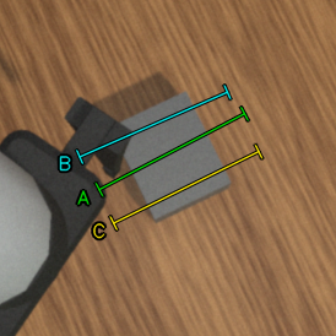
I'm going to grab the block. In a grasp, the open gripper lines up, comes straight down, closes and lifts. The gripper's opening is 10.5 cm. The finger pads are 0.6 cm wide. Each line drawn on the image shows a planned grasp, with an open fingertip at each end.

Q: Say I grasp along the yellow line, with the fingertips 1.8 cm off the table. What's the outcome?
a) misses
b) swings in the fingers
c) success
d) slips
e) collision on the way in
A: c
